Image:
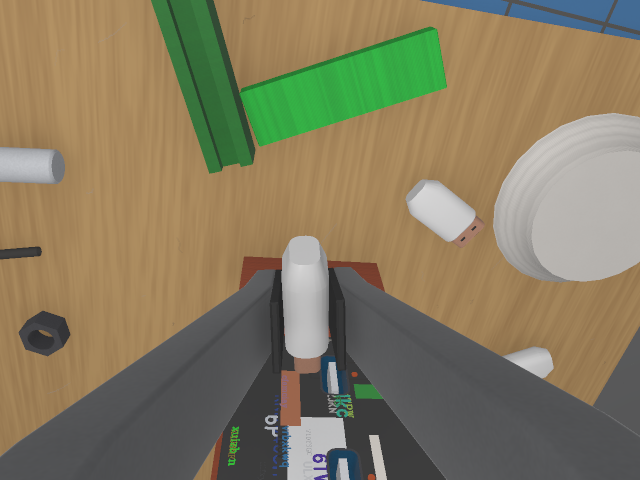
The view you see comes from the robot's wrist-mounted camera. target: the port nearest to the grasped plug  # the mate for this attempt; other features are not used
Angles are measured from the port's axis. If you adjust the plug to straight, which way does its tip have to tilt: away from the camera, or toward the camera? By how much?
Toward the camera, 7 degrees
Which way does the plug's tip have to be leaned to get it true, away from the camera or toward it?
Toward
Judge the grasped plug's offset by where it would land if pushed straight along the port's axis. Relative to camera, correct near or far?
Far
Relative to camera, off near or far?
Near
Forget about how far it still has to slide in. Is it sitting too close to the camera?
Yes
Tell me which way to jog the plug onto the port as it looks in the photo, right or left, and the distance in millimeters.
Right, 9.3 millimeters
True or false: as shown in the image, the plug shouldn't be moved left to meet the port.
True
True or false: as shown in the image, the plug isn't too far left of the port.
False
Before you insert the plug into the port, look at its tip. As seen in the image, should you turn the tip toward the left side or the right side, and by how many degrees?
The left side, 5 degrees
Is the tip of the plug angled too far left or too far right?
Too far right
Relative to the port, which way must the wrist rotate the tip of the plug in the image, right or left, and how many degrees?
Left, 5 degrees
